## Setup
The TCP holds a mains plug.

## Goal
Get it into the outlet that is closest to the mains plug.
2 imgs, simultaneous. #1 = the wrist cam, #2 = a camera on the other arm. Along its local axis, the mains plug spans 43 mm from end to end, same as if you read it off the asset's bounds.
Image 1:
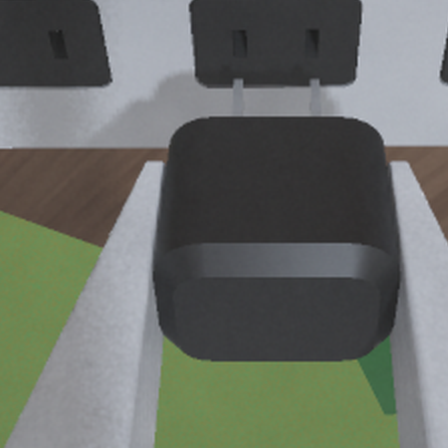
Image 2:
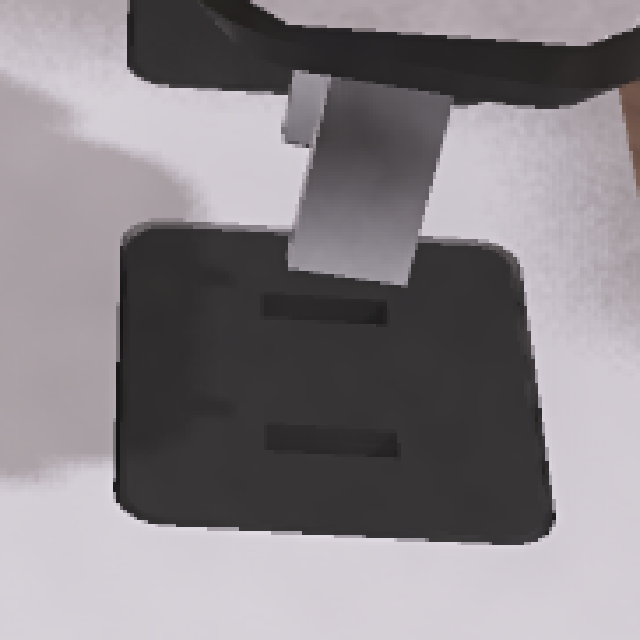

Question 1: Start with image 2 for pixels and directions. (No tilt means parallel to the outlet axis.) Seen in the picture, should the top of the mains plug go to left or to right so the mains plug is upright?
left
